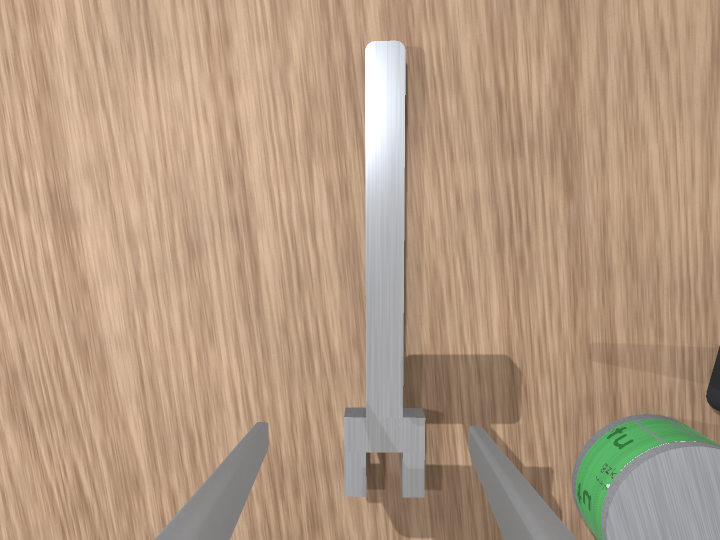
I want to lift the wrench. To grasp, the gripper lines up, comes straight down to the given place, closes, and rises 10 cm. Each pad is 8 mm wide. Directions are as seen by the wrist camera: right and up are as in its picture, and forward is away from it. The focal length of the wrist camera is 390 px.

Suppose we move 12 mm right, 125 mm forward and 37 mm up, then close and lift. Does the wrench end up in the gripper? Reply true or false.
true

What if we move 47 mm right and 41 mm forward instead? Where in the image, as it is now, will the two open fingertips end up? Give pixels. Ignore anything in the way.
[425, 386] and [567, 388]

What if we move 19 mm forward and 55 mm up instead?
[282, 226] and [451, 227]

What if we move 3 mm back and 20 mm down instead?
[266, 520] and [471, 525]

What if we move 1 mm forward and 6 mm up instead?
[269, 411] and [468, 414]
